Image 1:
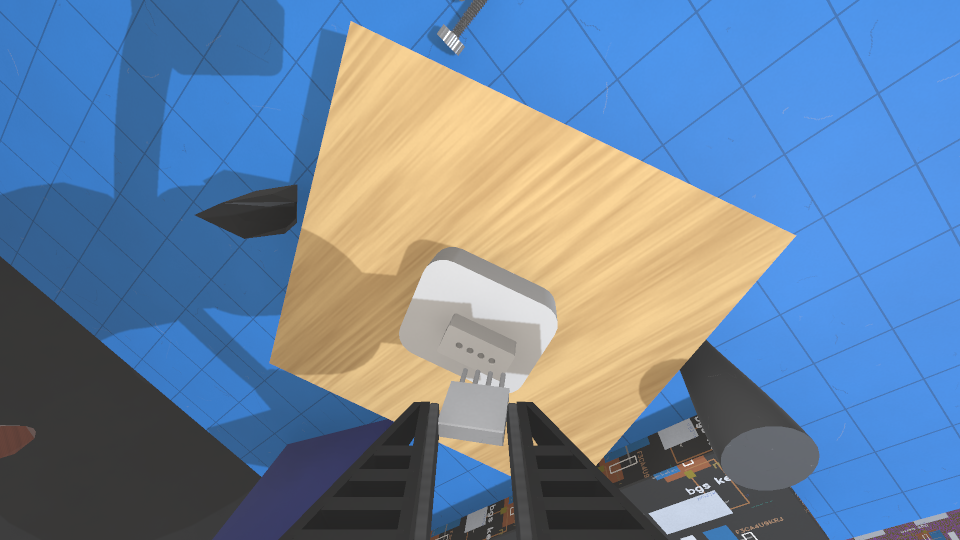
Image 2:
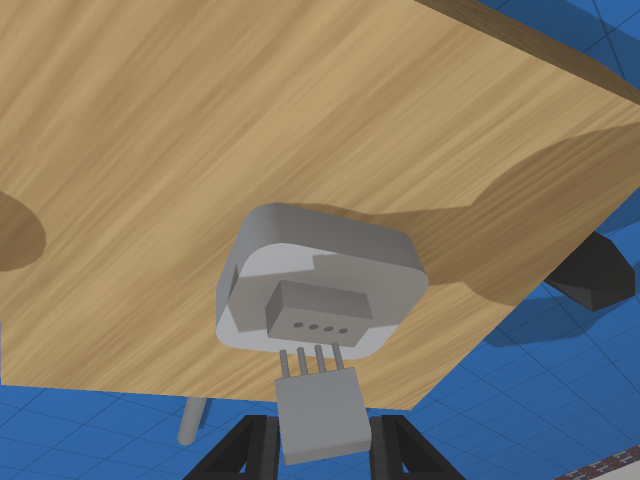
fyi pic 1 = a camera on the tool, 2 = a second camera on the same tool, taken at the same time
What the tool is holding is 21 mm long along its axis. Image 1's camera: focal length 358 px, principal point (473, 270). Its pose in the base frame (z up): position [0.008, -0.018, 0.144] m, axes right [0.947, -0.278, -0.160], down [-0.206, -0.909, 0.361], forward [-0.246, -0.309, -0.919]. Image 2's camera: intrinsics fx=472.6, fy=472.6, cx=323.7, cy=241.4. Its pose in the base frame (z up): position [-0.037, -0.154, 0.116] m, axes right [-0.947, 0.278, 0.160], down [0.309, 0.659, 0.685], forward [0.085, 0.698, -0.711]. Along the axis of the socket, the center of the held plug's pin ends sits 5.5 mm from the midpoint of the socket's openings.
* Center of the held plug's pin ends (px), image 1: (484, 372)
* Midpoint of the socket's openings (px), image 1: (475, 353)
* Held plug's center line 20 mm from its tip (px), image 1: (470, 430)
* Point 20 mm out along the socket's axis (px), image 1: (462, 401)
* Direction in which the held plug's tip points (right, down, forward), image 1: [0.18, -0.40, 0.90]
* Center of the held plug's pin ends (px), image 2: (309, 347)
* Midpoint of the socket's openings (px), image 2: (321, 328)
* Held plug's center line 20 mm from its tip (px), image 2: (327, 445)
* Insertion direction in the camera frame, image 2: [-0.16, -0.69, 0.71]
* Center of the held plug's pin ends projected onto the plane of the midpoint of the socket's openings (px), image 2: (305, 325)
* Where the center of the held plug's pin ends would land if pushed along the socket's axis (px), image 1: (486, 360)
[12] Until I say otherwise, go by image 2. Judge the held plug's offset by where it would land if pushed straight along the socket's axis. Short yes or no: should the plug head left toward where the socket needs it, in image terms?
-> No
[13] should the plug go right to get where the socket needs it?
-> yes
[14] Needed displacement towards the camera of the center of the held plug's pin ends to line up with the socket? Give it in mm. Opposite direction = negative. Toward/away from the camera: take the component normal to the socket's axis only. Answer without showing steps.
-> -2.3
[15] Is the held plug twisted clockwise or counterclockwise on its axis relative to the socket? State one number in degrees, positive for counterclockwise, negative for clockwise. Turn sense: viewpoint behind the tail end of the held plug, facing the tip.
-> +23
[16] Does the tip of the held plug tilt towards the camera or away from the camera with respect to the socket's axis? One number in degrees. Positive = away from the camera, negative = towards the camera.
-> +2
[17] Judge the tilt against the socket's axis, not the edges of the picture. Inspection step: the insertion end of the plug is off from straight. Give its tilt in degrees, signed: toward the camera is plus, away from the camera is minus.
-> -2°
